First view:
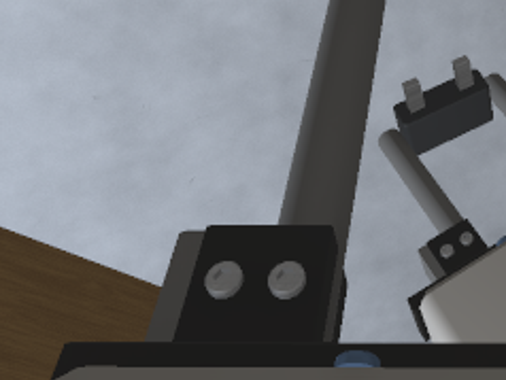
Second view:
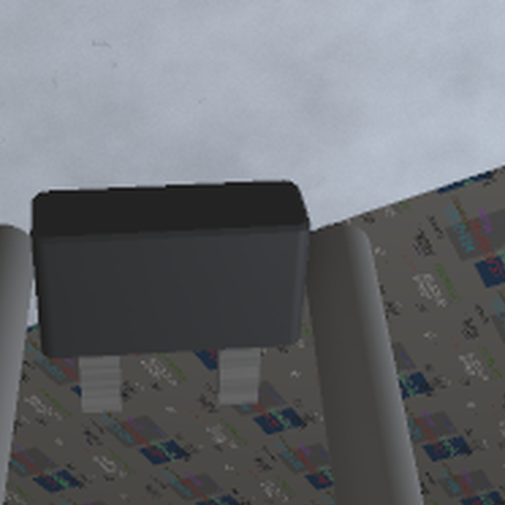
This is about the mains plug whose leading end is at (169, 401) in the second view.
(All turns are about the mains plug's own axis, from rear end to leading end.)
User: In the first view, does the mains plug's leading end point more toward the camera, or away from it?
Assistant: toward
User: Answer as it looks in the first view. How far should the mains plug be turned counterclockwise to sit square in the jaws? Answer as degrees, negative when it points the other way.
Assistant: 5
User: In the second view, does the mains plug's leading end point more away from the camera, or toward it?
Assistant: away
